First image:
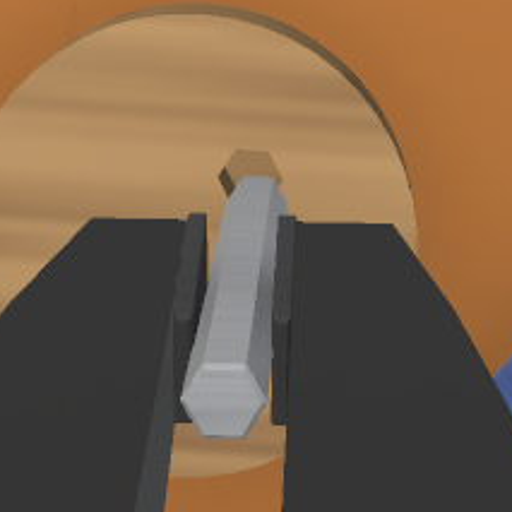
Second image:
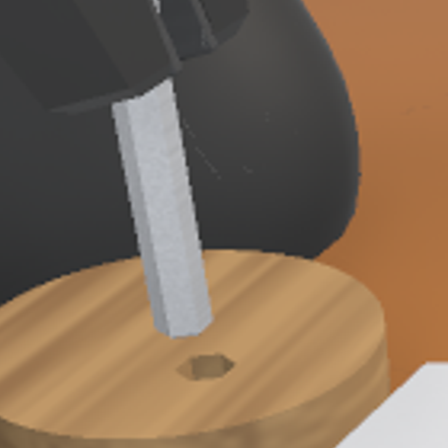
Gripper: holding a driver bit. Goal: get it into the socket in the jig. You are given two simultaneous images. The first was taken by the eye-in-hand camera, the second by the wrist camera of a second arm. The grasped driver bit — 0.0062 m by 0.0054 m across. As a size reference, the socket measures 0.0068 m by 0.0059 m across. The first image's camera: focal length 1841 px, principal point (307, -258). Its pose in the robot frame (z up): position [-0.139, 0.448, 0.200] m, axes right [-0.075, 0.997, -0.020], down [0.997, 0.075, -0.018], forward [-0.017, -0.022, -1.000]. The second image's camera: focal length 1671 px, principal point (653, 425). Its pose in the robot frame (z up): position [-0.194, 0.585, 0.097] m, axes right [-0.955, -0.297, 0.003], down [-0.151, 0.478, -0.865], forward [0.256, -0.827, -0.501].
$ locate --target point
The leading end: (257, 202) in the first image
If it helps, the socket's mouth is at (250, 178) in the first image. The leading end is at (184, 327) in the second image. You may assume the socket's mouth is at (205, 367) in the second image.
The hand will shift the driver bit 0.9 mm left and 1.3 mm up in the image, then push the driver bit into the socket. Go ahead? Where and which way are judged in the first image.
No. Twist the driver bit 3° clockwise, as seen from its back end. Then make that move, and slide it straight in.

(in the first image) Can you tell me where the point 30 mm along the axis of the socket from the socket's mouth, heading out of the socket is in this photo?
(232, 253)

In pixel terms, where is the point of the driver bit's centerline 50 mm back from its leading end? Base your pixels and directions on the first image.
(227, 377)

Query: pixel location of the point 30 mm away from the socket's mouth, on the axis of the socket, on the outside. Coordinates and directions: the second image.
(167, 109)

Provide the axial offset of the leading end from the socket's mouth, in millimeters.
5.2 mm

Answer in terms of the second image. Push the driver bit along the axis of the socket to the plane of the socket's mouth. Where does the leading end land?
(191, 369)

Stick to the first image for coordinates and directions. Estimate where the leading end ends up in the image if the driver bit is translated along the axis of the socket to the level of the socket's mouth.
(259, 191)
